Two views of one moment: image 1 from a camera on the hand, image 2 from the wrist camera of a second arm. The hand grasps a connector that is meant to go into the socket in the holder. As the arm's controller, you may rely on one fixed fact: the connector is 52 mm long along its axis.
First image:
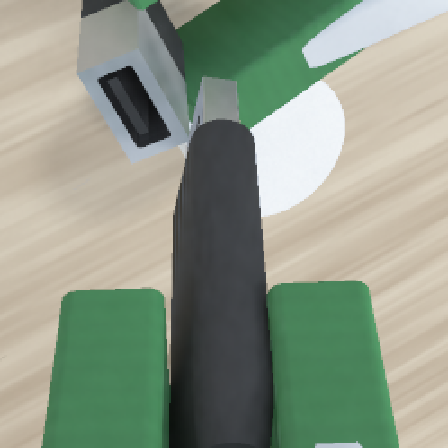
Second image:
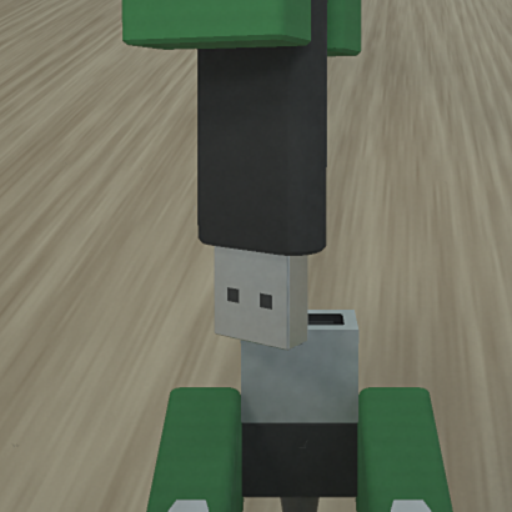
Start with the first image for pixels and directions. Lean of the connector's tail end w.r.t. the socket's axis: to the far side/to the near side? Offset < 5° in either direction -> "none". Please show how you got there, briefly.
Tip at [211, 115]
30 mm back along its center line: [216, 295]
If it were straight, that would be at [231, 290]
The difference has a component of 3.9 px to the far side
At about 7.12 px/mm, that's 3.9 / 7.12 = 0.5 mm
Its tail end leans asin(0.5 / 30) = 1° that way, so its tip points to the near side
=> none
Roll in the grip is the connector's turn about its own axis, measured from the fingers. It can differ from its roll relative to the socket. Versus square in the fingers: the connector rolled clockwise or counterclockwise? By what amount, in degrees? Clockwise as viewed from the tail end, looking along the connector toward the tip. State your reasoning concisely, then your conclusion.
Across its tip, its midline runs from [193, 112] to [228, 117]
Square in the fingers, that would run from [193, 115] to [228, 114]
So it's rolled about 12° clockwise
=> 12° clockwise
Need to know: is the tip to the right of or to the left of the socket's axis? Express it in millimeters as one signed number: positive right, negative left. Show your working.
Tip at [211, 115], socket at [134, 107]
Gap along the axis ≈ 0.4 mm
Pushed straight in, it lands at [210, 113]
Its miss has a component of 75.6 px right
Scale that way ≈ 7.86 px/mm
Offset = 75.6 / 7.86 = 9.6 mm
=> +9.6
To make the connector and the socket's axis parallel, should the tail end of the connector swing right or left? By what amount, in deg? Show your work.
Tip at [211, 115]
30 mm back along its center line: [216, 295]
If it were straight, that would be at [231, 290]
The difference has a component of 15.1 px left
At about 9.7 px/mm, that's 15.1 / 9.7 = 1.6 mm
Its tail end leans asin(1.6 / 30) = 3° that way, so its tip points right
=> 3° right
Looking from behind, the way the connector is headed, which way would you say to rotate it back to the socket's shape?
Counterclockwise.
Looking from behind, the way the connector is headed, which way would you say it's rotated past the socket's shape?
Clockwise.
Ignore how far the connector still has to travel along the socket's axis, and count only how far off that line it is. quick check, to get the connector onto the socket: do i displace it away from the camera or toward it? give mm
toward the camera, 1.7 mm
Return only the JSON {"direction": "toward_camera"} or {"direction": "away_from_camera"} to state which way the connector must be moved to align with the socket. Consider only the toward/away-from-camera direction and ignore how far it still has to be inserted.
{"direction": "toward_camera"}
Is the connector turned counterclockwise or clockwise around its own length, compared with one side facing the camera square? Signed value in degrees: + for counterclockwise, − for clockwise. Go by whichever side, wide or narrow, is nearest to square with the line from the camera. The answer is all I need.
-12
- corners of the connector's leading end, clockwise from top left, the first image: [202, 74], [237, 79], [219, 153], [185, 149]
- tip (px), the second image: [260, 338]
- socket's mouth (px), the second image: [299, 319]
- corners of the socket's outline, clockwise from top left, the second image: [256, 313], [342, 313], [344, 325], [254, 325]
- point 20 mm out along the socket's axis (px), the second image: [299, 178]
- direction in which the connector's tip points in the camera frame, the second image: [0.00, 1.00, 0.04]
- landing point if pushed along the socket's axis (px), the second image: [260, 341]
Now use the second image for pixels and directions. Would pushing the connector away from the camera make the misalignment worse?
No
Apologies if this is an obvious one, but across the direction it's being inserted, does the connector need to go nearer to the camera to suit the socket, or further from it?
further
